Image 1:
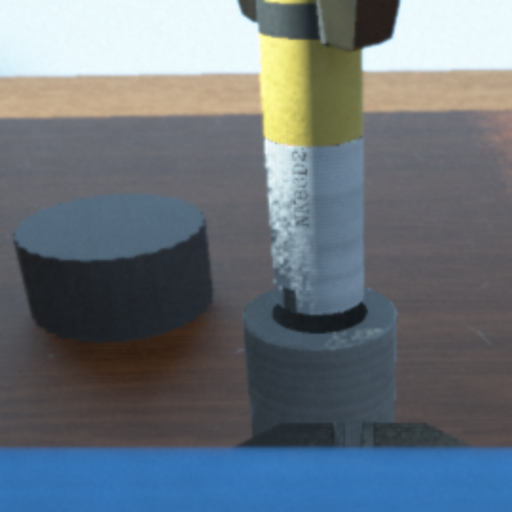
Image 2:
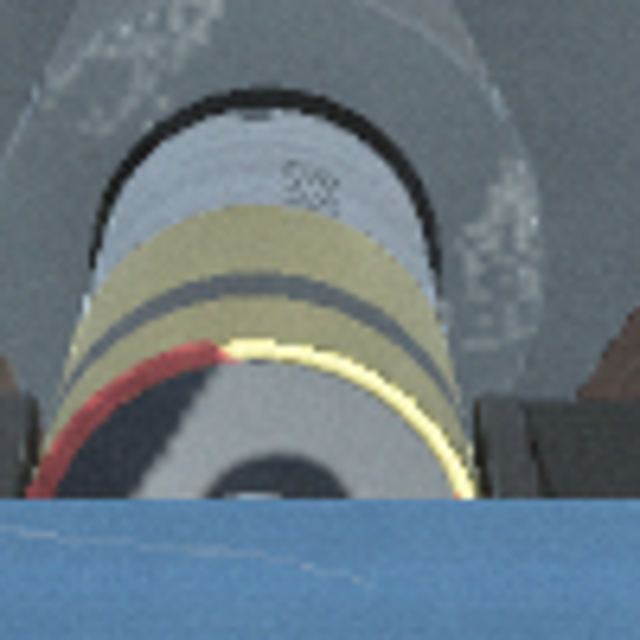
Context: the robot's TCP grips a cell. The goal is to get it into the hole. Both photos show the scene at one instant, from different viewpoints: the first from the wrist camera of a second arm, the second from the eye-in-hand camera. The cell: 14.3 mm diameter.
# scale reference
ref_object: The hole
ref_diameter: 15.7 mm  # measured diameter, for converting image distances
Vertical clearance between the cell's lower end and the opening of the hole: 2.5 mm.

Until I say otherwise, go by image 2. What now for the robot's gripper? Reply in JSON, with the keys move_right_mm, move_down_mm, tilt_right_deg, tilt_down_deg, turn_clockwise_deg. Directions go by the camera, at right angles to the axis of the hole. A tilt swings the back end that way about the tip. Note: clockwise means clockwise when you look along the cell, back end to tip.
{"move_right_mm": 0.1, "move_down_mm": 0.1, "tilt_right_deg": 0, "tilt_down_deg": 0, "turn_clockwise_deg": 0}
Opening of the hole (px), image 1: [319, 311]
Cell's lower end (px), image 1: [319, 297]
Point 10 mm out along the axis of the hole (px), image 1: [317, 253]
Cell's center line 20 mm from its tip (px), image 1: [315, 173]
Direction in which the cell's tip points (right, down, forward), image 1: [0.01, 0.82, 0.57]
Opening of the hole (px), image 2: [265, 262]
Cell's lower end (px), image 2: [264, 269]
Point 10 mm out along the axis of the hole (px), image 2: [265, 304]
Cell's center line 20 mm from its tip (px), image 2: [261, 363]
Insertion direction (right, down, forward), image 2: [0.00, -0.25, 0.97]
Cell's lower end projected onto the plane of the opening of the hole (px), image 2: [264, 259]
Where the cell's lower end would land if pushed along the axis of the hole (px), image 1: [320, 311]
